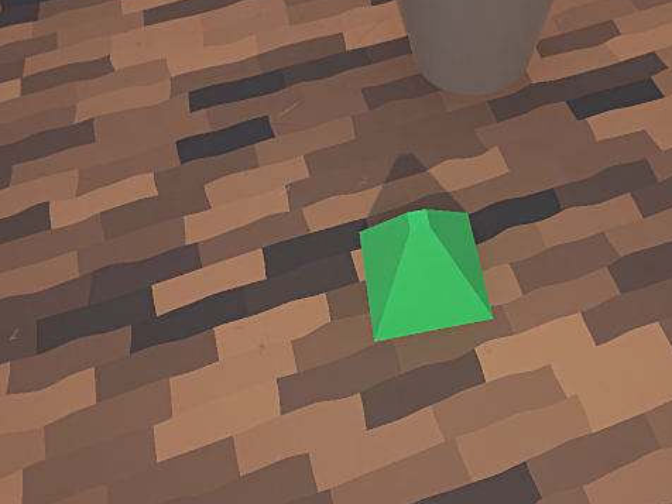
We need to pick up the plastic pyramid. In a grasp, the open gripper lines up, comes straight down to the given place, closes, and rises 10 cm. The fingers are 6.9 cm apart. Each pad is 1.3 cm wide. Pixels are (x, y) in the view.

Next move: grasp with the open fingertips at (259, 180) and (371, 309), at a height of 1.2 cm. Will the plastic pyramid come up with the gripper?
No
